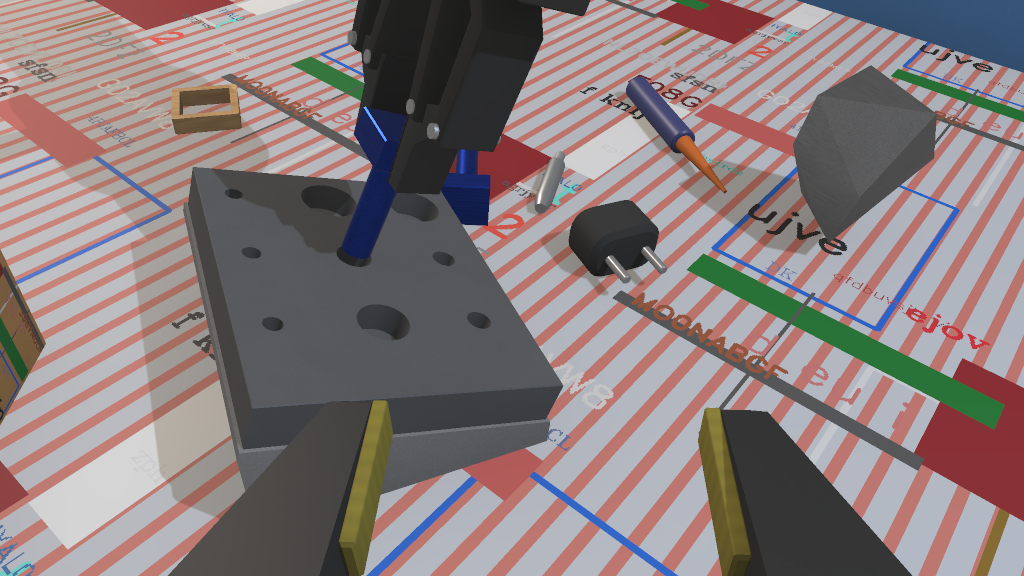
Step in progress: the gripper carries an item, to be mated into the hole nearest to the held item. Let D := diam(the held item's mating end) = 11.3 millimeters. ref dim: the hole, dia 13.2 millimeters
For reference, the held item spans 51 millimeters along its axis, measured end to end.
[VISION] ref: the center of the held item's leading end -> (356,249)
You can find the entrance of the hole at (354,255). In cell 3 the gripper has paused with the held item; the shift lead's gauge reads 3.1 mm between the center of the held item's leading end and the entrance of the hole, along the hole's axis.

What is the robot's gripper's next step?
Tilt the item's back end 5° to the left and 2° nearer to the camera, pivoting on its tip. Then push it straight in.
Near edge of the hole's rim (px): (351,265)
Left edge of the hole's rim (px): (336,250)
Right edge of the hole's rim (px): (371,260)
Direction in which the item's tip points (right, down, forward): [-0.42, 0.77, 0.49]
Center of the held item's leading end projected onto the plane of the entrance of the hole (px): (354,256)
